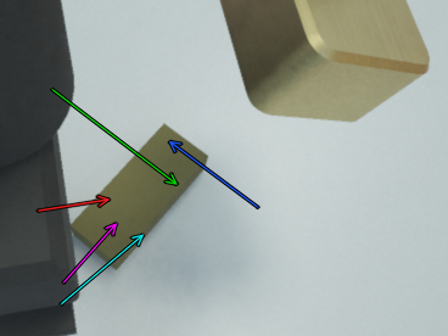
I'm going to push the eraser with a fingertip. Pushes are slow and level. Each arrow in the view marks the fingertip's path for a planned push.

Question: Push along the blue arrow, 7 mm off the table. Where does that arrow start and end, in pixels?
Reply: From (257, 207) to (170, 142)

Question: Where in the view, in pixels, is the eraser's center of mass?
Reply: (140, 195)

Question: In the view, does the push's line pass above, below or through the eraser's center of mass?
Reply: Above it

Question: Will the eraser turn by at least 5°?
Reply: Yes
